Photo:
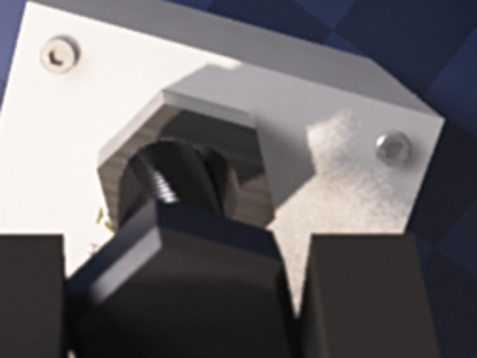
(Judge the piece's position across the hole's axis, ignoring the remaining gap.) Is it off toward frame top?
Yes
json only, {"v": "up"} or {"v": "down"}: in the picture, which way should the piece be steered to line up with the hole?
{"v": "down"}
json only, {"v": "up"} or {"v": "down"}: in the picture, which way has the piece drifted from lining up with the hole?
{"v": "up"}
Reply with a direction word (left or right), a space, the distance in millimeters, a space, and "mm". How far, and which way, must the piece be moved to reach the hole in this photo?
right 3 mm
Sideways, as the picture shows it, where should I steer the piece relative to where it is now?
Further right
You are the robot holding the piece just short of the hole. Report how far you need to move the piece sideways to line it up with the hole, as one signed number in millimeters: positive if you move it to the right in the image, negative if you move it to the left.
+3 mm
